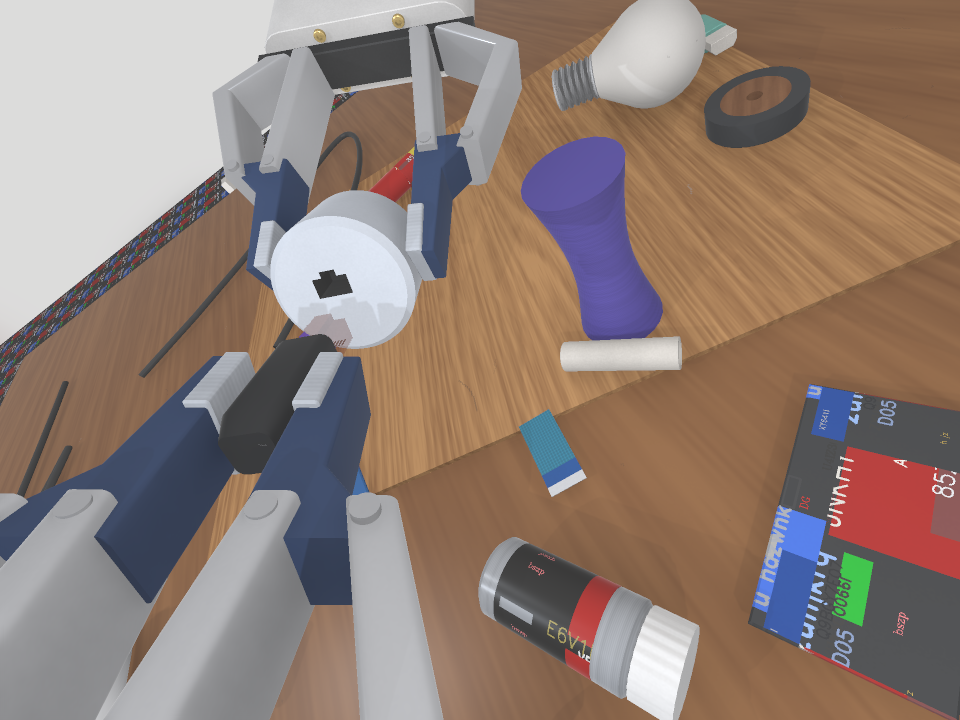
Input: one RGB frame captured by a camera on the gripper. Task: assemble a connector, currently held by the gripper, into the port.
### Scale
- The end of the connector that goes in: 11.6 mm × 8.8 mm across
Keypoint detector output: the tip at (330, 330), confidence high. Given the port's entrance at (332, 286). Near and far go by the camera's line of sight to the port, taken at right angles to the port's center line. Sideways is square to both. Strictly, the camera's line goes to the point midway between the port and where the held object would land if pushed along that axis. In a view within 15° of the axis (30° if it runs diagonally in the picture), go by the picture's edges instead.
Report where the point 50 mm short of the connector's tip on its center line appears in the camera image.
(253, 452)
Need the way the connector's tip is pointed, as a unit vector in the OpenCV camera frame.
[0.03, -0.54, 0.84]
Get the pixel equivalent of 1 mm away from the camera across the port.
2.6
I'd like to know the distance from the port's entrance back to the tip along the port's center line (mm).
23.3 mm
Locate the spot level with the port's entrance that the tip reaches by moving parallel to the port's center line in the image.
(350, 296)
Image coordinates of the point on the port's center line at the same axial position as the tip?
(309, 320)
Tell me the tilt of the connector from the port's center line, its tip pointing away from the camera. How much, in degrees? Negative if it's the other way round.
0.2
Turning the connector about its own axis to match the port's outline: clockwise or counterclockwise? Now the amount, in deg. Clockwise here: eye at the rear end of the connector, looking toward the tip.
clockwise, 0.3°
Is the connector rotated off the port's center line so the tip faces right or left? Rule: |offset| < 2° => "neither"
neither
